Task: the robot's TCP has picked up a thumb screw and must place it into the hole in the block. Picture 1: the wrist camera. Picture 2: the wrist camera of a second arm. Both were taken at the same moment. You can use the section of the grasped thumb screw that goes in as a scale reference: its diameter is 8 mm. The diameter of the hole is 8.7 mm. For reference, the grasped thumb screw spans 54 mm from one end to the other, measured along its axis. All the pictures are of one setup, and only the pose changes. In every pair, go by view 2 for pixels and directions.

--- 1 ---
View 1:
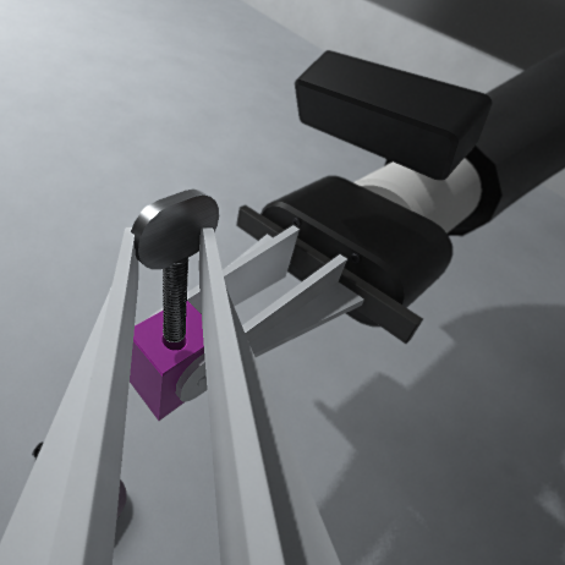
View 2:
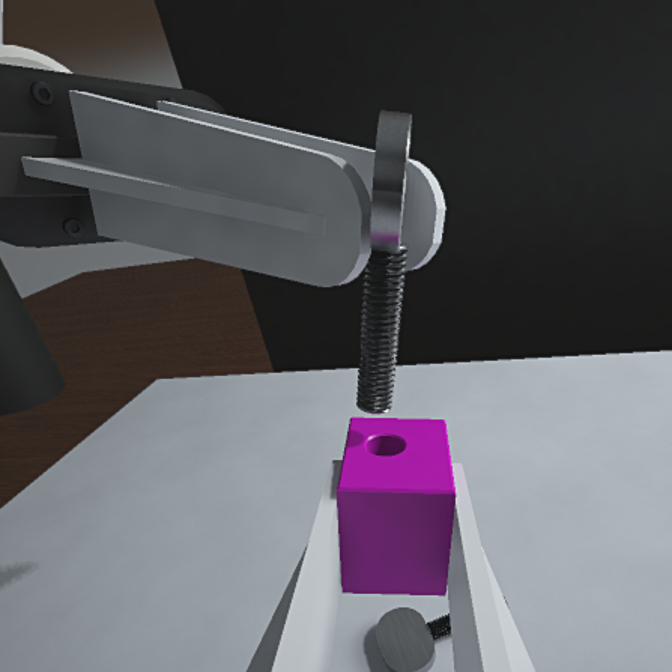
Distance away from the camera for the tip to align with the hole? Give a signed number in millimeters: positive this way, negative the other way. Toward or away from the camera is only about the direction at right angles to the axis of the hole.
-3.1
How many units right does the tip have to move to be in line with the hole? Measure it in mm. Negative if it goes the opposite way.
2.5
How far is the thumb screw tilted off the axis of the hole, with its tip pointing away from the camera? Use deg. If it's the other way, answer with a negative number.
0
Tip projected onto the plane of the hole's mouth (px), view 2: (374, 437)

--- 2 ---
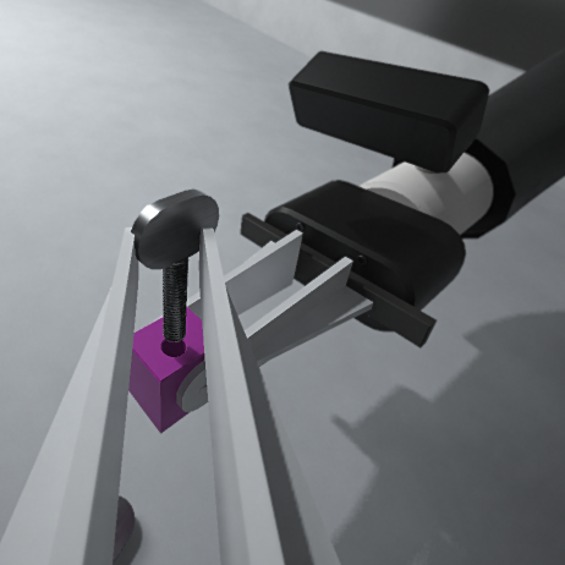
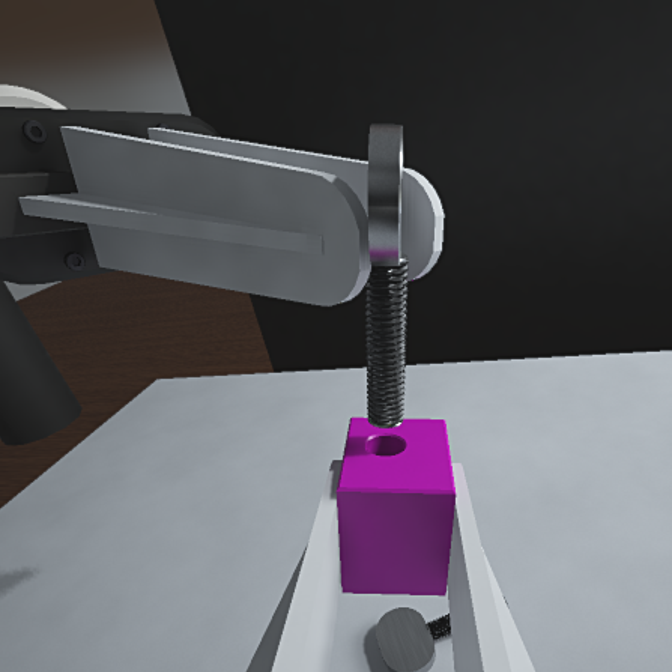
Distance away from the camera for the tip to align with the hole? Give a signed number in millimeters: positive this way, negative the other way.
0.0
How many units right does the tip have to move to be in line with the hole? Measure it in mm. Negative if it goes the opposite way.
0.0
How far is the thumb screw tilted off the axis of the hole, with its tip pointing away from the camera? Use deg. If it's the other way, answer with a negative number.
0
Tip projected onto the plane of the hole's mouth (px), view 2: (385, 444)

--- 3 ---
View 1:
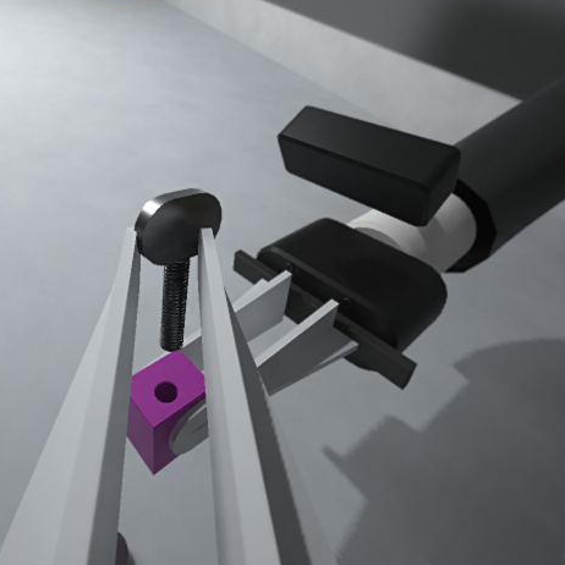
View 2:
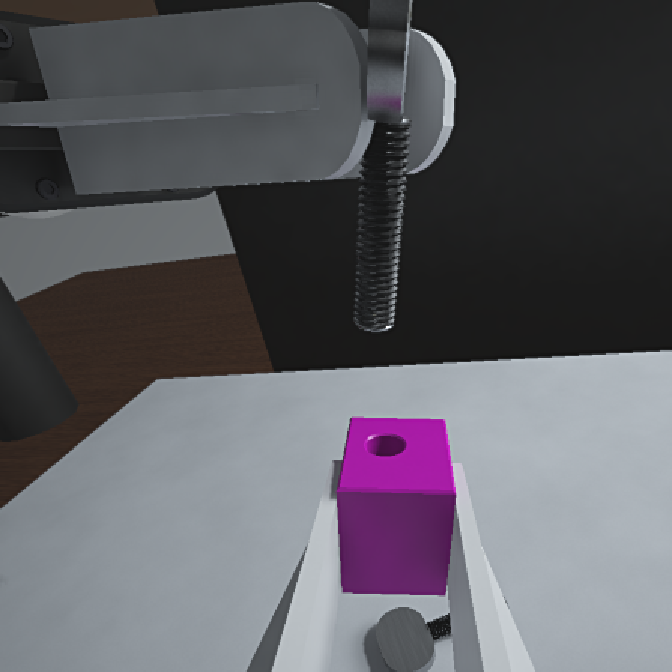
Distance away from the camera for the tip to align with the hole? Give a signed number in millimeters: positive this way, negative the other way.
-0.5
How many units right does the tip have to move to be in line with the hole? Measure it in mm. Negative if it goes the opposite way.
2.4
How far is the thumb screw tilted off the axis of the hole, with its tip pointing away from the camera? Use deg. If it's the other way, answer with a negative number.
6
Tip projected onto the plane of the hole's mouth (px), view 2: (374, 443)

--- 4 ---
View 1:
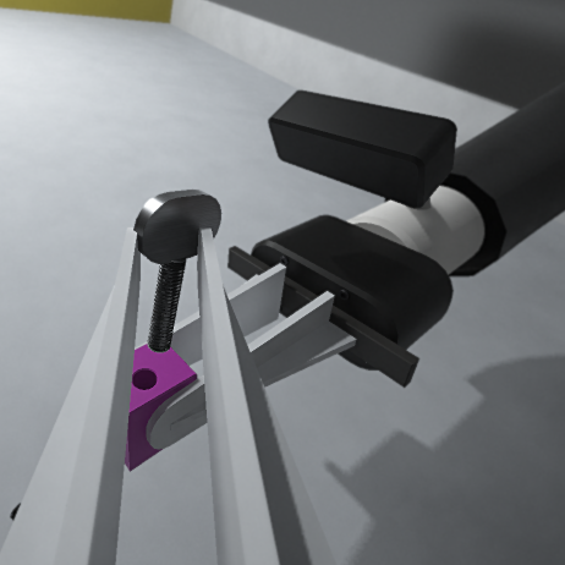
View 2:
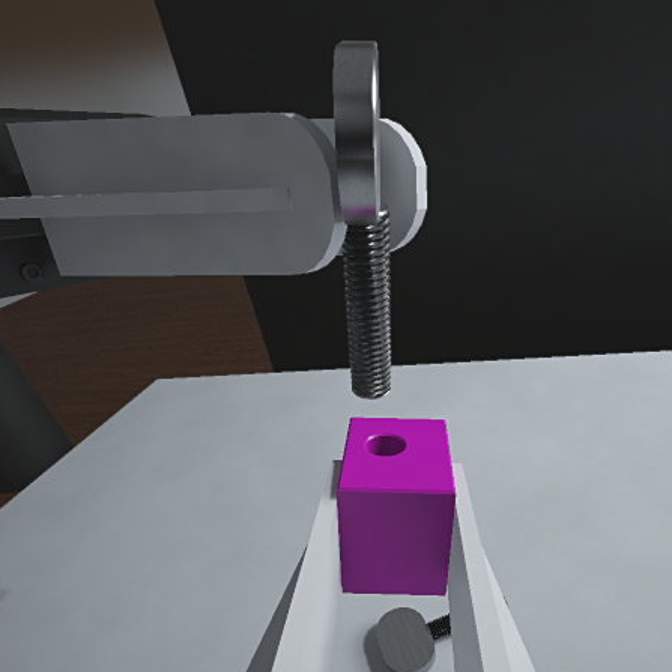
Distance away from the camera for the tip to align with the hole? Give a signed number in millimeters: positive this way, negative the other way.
3.9
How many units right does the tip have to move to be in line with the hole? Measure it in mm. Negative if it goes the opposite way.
2.9
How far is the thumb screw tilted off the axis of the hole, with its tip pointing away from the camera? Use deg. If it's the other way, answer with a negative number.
9
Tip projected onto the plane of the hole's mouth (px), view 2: (372, 454)
